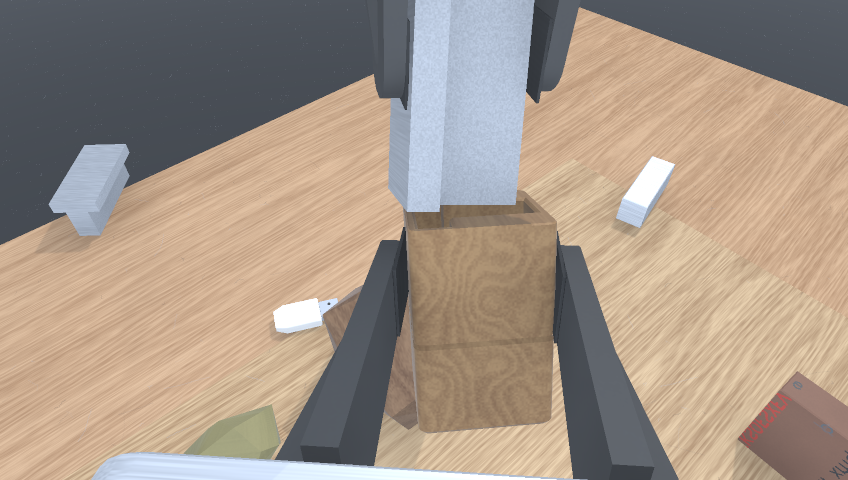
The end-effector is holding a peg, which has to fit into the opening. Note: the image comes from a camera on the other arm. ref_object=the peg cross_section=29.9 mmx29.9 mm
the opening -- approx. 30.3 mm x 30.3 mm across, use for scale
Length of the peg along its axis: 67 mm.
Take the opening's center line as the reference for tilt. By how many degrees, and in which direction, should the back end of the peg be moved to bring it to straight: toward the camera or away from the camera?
2°, toward the camera
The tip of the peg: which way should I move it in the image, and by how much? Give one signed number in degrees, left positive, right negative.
-5°
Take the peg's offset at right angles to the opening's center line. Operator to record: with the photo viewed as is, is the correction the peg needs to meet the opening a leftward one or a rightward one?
Rightward
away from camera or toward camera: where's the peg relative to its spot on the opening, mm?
away from camera, 3.2 mm
